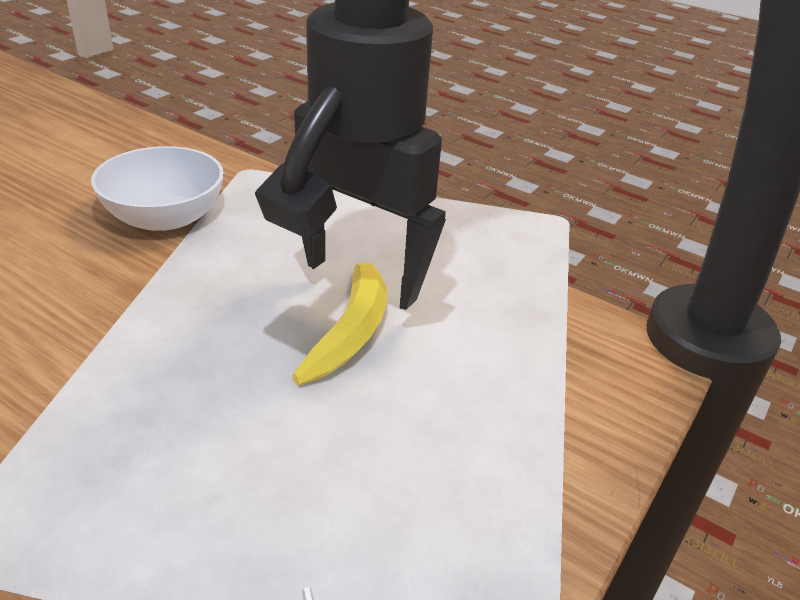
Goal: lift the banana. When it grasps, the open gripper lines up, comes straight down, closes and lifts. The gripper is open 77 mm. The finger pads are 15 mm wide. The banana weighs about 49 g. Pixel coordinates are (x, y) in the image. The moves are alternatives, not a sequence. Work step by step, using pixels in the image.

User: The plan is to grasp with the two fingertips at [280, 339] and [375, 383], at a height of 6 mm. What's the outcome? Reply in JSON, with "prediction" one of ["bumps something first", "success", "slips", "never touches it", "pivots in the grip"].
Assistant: Way in: clear.
The fingers overlap it by 16 mm from their tips.
Width at the pads: 25 mm
Once gripped, the pads press on it about 5° from head-on.
Weight: about 49 g
Center of mass: [355, 316], 48 mm horizontally from the middle of where it's gripped
The pads can hold that.
Answer: {"prediction": "success"}

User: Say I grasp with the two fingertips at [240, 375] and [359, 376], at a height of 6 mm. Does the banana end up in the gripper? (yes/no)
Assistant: Way in: clear.
The fingers overlap it by 13 mm from their tips.
They meet a corner or a slope.
That's too steep for friction to hold.
Answer: no
